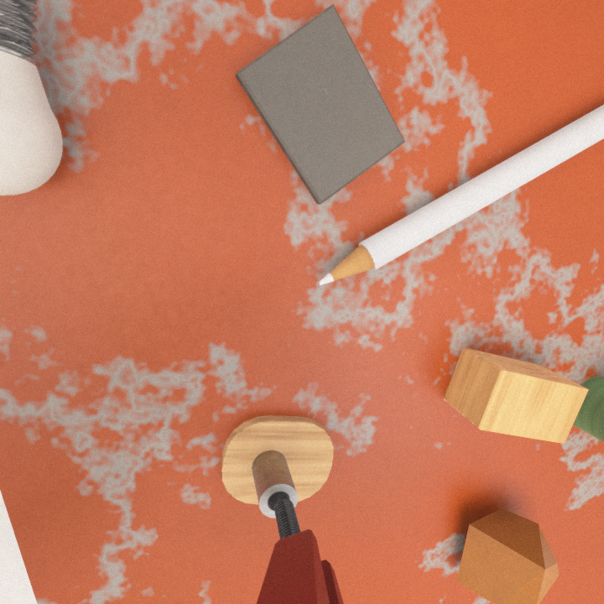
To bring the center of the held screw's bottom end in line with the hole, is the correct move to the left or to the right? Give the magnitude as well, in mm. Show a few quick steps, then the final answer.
Leading end at x=283, y=506, hole at x=278, y=501
Gap along the axis ≈ 1.9 mm
Pushed straight in, it lands at x=282, y=501
Its miss has a component of 3.4 px to the right
Scale that way ≈ 4.01 px/mm
Offset = 3.4 / 4.01 = 0.8 mm
So: 0.8 mm left
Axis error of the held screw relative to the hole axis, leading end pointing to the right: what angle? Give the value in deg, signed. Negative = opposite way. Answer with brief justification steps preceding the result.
Leading end at x=283, y=506
10 mm back along its center line: x=291, y=538
If it were straight, that would be at x=292, y=537
The difference has a component of 1.4 px to the left
At about 4.48 px/mm, that's 1.4 / 4.48 = 0.3 mm
Its back end leans asin(0.3 / 10) = 2° that way, so its leading end points to the right
So: +2
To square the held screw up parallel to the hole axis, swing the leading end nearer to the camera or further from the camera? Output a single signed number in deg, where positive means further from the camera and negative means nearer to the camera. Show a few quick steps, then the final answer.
If it were straight, the held screw would be seen about 42° from end-on
It's seen about 42° from end-on
Its back end leans 42 - 42 = 0°
So: 0
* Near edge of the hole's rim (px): x=276, y=492
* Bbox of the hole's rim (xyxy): [267, 491, 289, 511]
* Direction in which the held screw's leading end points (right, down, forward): [-0.21, -0.25, 0.94]
